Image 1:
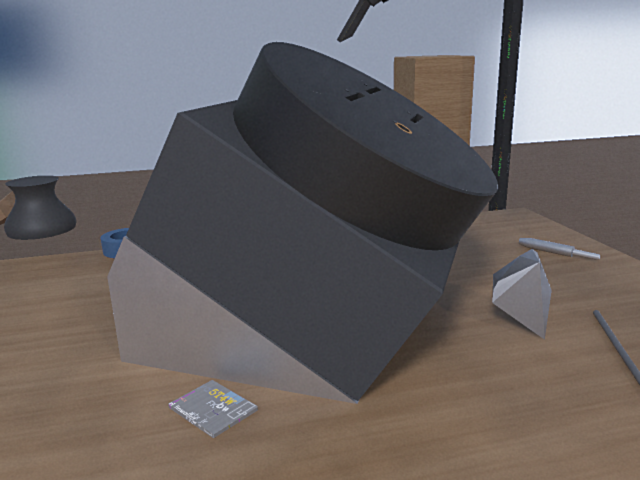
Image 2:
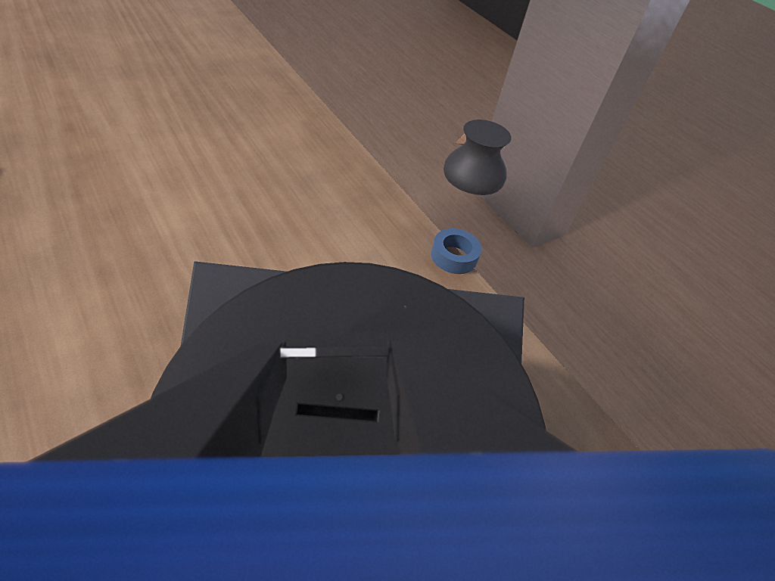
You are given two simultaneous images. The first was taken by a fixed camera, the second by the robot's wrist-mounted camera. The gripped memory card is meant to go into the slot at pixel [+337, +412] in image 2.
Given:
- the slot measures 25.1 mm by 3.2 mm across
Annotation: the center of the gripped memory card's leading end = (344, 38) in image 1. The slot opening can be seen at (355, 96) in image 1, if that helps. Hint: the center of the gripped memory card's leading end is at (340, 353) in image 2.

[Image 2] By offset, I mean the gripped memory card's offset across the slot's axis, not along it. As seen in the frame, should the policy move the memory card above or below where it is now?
Below
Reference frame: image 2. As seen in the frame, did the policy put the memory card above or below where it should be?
Above
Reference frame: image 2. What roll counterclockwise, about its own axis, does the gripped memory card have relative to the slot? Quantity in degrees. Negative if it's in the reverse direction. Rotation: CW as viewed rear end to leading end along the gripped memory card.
5.8
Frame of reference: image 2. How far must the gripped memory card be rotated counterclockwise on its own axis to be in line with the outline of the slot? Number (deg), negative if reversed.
-5.8
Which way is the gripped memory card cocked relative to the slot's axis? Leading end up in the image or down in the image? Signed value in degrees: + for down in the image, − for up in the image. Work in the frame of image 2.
-2.4
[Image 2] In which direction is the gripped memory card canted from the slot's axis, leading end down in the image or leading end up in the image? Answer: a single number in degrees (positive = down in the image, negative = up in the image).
-2.4
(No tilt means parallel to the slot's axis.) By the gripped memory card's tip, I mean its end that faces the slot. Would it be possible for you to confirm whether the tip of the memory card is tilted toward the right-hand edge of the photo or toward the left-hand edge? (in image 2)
It is tilted toward the right-hand edge.
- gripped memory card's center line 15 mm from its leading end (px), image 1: (362, 8)
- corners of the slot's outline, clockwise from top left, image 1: (344, 96), (359, 92), (364, 95), (350, 100)
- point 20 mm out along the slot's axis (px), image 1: (377, 57)
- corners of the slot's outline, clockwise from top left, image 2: (297, 404), (378, 410), (377, 421), (296, 414)
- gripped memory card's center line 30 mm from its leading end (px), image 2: (335, 352)
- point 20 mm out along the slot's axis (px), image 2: (338, 416)
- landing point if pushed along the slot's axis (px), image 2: (339, 357)
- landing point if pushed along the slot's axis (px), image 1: (324, 76)
